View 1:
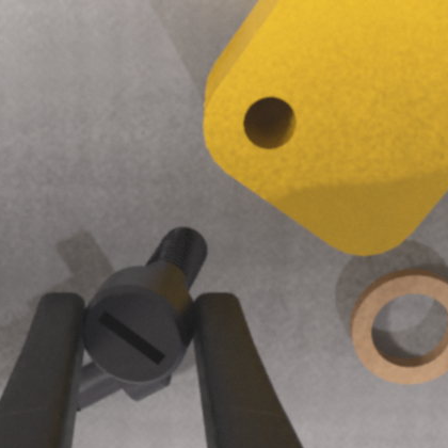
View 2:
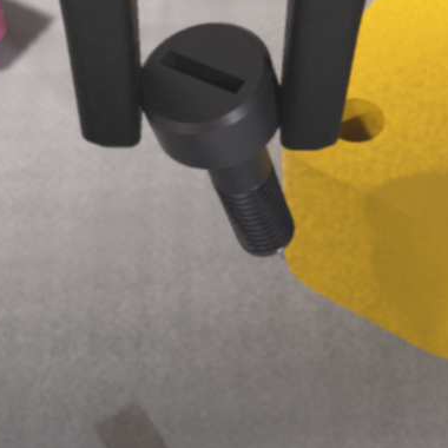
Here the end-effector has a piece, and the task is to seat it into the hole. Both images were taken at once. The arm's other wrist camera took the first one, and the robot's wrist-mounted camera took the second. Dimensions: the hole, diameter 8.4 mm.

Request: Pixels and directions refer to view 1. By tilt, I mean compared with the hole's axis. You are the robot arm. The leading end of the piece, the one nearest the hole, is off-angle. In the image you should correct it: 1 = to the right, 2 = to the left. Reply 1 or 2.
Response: 2

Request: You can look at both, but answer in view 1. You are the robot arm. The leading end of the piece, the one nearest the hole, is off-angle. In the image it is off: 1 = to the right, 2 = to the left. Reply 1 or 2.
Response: 1

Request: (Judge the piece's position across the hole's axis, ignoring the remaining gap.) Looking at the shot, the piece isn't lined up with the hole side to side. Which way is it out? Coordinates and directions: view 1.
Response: Left

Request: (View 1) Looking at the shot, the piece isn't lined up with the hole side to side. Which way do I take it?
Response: Right

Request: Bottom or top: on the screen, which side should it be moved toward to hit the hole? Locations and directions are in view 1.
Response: top

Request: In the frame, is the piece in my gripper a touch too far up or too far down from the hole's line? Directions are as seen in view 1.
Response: down

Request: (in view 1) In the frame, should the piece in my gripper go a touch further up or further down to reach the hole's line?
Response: up

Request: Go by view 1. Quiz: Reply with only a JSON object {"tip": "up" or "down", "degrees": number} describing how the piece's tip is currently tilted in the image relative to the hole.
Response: {"tip": "up", "degrees": 3.8}

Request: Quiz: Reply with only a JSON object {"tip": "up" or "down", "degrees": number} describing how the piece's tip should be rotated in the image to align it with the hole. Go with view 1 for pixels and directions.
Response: {"tip": "down", "degrees": 3.8}
